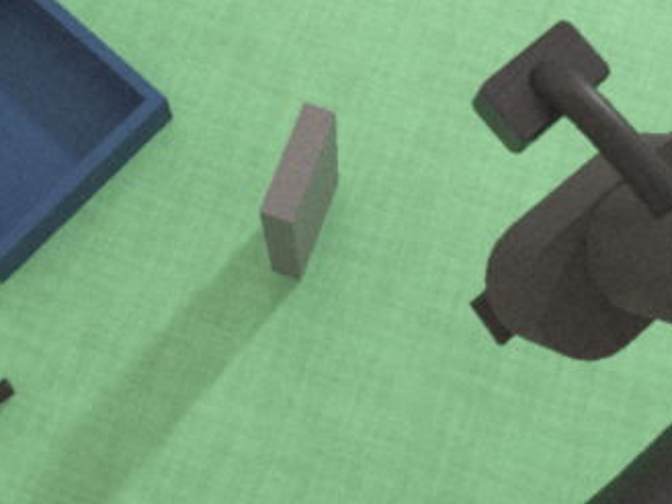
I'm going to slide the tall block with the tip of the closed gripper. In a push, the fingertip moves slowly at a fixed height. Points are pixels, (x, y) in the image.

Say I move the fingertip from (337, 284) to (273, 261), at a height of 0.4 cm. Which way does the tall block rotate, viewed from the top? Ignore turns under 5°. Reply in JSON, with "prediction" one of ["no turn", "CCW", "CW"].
{"prediction": "CW"}

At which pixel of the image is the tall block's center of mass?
(302, 195)

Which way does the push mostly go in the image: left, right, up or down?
left
